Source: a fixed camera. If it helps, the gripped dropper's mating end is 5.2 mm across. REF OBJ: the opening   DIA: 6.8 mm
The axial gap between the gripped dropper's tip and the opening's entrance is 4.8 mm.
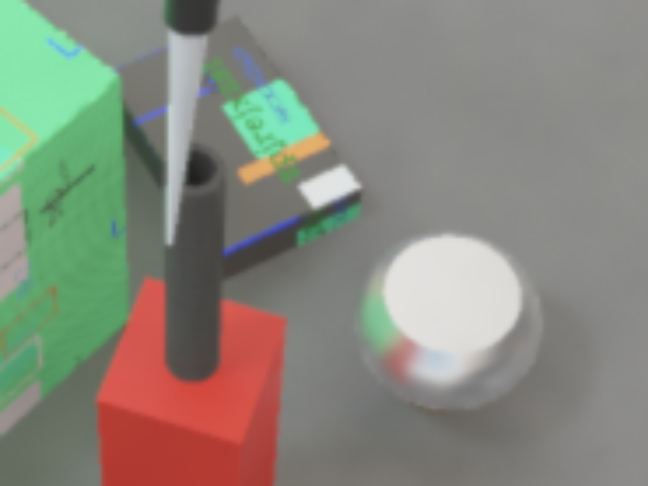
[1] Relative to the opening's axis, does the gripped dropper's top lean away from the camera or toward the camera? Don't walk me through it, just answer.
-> Away
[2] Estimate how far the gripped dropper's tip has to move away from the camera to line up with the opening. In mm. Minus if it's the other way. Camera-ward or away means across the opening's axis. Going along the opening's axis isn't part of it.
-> 16.8
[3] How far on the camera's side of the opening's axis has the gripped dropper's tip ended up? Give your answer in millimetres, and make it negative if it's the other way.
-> 16.8
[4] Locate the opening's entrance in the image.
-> (195,168)
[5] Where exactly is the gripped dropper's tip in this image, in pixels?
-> (169,242)
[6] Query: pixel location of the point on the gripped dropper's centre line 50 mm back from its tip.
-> (189,34)
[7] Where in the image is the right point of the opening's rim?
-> (216,168)
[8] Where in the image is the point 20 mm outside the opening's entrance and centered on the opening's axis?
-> (195,94)
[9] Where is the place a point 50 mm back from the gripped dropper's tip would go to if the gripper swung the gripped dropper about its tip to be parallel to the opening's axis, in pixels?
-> (168,45)
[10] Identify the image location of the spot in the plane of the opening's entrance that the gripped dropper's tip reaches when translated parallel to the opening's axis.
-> (169,259)
